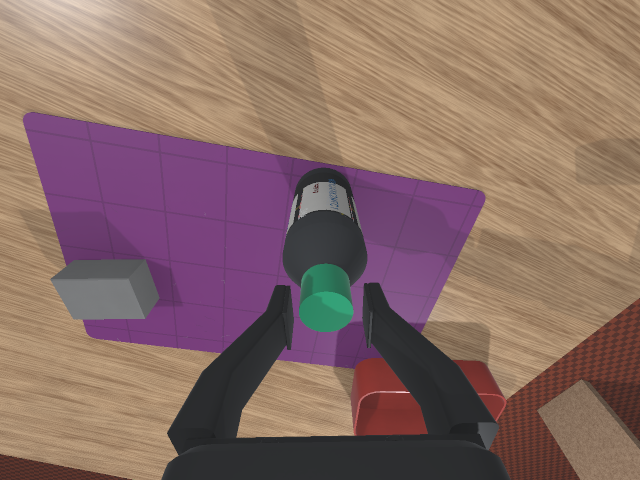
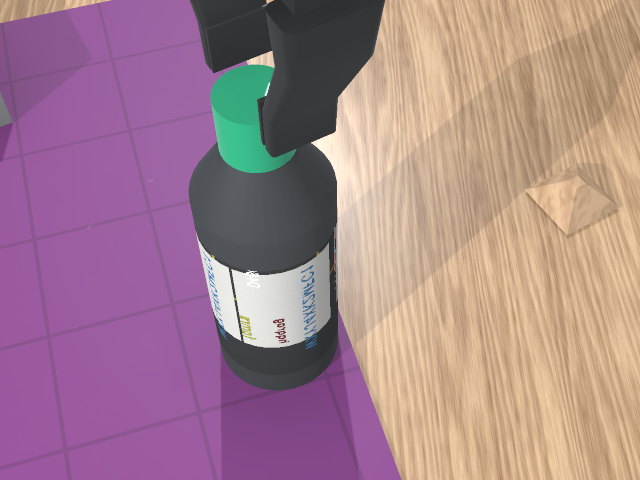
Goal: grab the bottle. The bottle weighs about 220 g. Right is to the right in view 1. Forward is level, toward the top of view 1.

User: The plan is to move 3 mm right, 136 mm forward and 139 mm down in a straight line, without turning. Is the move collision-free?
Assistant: Yes
